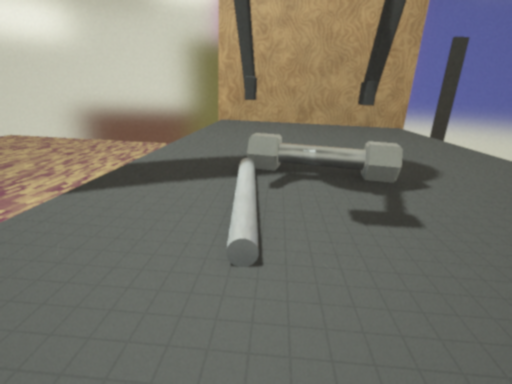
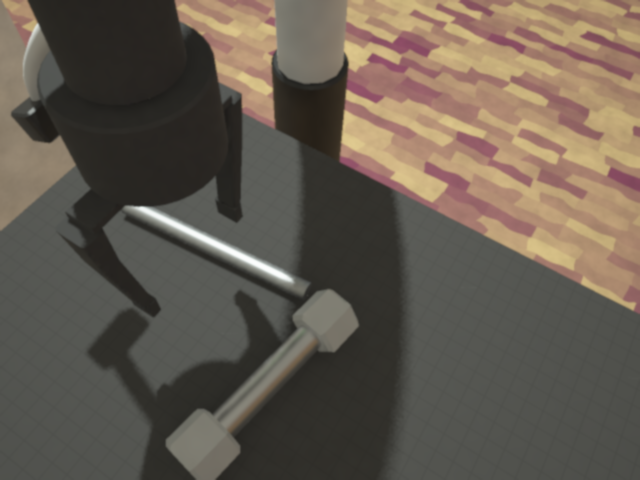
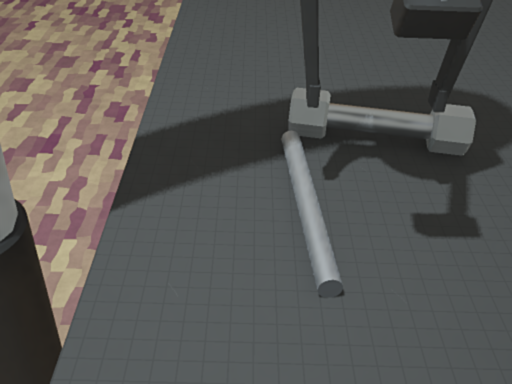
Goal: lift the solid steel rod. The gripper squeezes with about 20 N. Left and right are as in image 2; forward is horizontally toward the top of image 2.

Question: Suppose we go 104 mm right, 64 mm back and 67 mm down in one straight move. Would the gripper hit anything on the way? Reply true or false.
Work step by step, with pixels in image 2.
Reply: Path of the gripper's tip: (191, 258) to (324, 369)
Height above the table: 84 mm to 17 mm
After 92 mm, a finger hits the dumbbell at (322, 295).
Answer: true
